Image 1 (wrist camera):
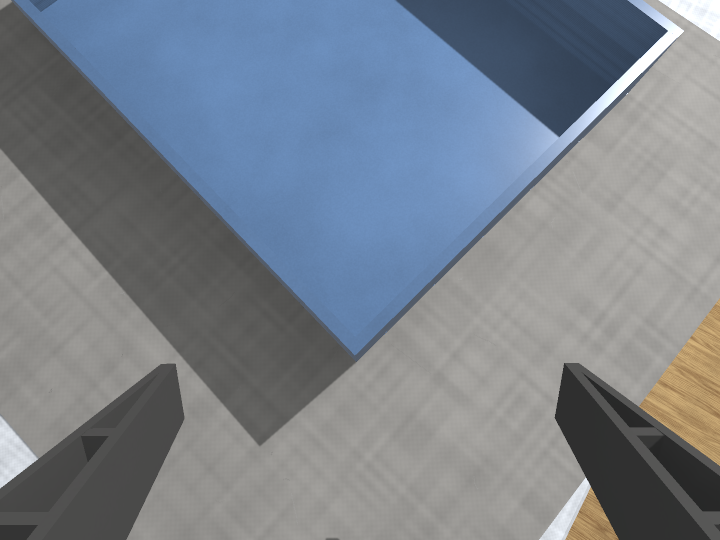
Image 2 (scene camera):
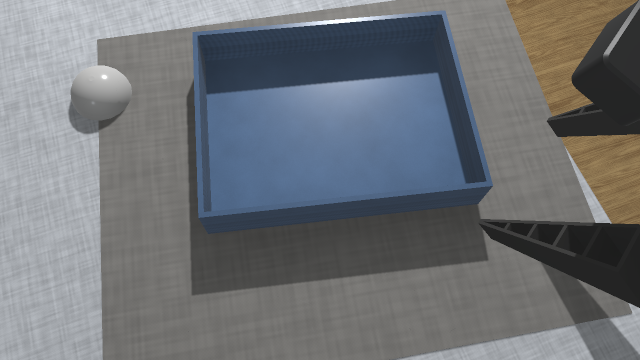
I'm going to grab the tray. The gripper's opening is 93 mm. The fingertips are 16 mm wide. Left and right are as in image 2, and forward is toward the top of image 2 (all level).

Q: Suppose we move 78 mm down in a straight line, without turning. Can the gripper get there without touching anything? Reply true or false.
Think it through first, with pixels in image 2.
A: Path of the gripper's tip: (521, 175) to (486, 213)
Height above the table: 64 mm to -14 mm
After 60 mm, a finger hits the table at (467, 259).
Answer: false
